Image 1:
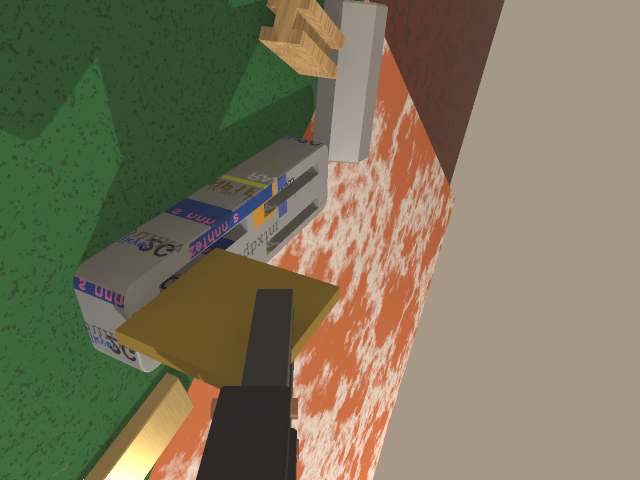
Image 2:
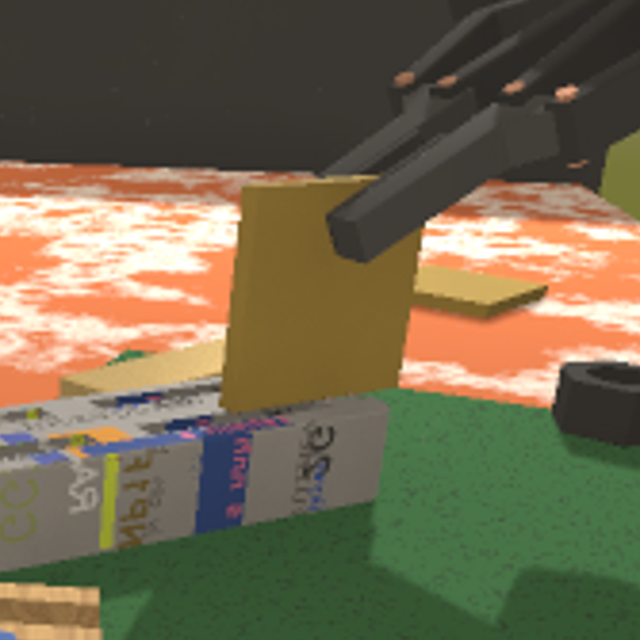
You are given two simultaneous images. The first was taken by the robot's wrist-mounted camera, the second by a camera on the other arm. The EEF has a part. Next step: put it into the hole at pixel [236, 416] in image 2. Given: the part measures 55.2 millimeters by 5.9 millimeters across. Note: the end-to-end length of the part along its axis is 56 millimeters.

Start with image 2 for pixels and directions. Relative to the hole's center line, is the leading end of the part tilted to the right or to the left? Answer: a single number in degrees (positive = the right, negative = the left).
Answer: 0

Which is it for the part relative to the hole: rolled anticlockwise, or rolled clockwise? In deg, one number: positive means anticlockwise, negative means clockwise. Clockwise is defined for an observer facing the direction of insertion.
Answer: +1

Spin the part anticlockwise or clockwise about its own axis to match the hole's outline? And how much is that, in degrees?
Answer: 1° clockwise

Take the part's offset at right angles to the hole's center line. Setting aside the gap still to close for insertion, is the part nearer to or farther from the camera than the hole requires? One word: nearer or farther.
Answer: farther

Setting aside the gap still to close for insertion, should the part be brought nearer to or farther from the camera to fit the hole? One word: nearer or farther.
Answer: nearer

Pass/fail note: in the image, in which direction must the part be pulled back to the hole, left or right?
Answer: Left

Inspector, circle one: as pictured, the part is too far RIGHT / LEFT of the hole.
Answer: Right

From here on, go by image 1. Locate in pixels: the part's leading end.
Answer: [172, 290]

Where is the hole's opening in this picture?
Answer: [208, 255]

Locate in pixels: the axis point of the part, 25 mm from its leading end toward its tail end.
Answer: [226, 310]

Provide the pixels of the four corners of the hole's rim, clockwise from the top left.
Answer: [158, 285], [246, 217], [247, 231], [162, 301]

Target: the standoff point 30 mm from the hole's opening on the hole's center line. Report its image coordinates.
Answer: [270, 275]

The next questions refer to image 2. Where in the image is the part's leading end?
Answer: [310, 397]

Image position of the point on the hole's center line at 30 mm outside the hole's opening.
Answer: [249, 301]

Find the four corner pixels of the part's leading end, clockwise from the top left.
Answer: [218, 407], [382, 381], [398, 387], [233, 413]

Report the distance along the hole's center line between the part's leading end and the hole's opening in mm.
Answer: 1.8 mm

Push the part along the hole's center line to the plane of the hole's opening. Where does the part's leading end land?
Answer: [309, 403]

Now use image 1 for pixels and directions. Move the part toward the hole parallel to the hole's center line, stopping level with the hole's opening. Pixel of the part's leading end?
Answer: [168, 289]

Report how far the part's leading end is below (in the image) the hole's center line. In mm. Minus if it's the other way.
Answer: +17.4

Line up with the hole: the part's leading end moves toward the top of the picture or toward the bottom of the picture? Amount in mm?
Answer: 17.4 mm up

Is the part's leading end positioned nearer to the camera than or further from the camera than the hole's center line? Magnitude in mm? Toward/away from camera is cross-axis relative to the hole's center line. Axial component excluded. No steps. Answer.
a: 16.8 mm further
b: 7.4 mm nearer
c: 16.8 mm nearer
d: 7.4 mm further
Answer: c

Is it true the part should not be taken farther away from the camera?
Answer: No
